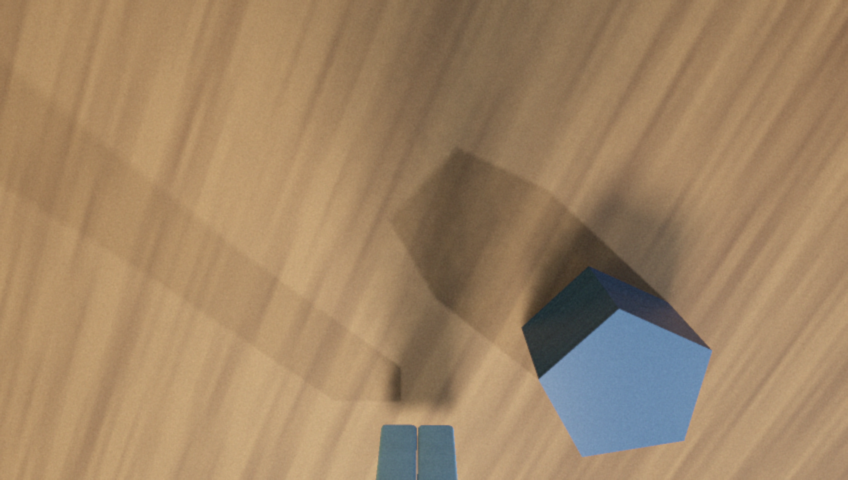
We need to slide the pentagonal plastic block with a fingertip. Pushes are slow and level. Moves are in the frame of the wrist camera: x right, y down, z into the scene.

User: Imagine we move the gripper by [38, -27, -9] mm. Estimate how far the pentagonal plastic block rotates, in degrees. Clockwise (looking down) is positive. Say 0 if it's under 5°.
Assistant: 30

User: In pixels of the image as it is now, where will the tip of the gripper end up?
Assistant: [578, 338]
